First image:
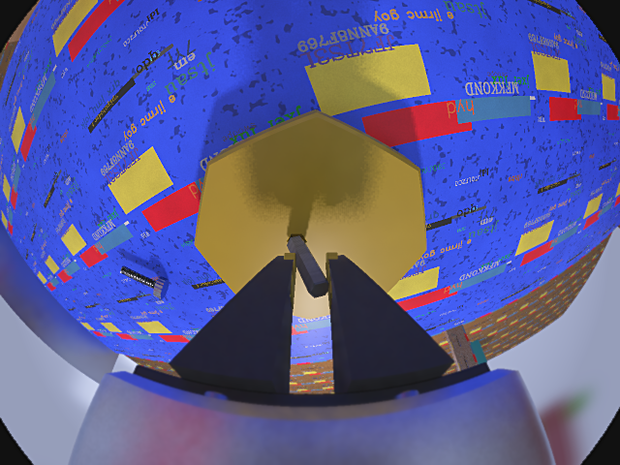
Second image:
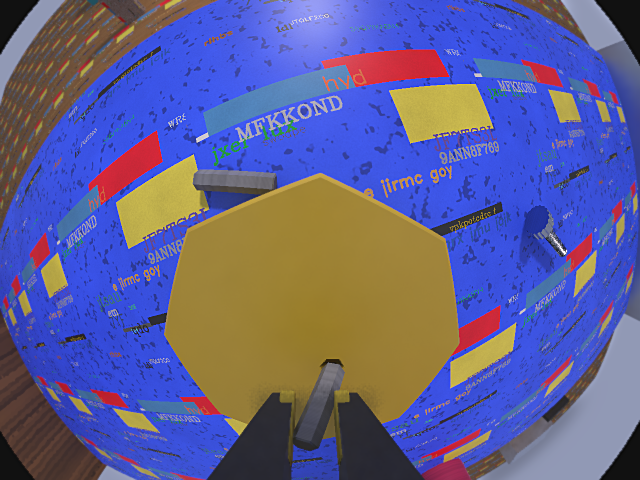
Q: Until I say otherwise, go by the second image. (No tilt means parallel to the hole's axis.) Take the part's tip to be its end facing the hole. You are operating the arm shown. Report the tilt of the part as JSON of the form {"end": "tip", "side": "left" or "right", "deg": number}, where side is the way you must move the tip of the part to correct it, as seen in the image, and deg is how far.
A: {"end": "tip", "side": "left", "deg": 19}

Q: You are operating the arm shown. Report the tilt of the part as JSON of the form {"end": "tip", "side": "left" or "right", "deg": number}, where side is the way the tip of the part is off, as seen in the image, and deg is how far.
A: {"end": "tip", "side": "right", "deg": 19}

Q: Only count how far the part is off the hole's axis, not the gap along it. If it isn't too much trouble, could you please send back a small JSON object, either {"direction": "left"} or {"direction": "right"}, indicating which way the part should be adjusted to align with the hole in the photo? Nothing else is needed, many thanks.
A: {"direction": "left"}

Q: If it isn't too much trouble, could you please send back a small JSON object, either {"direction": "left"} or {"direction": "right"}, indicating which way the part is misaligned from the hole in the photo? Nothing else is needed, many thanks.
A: {"direction": "right"}

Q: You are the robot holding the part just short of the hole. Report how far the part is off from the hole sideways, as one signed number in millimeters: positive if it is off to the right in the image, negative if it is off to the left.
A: +0.7 mm

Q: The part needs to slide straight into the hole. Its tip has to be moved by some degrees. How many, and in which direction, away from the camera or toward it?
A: 4 degrees, away from the camera.
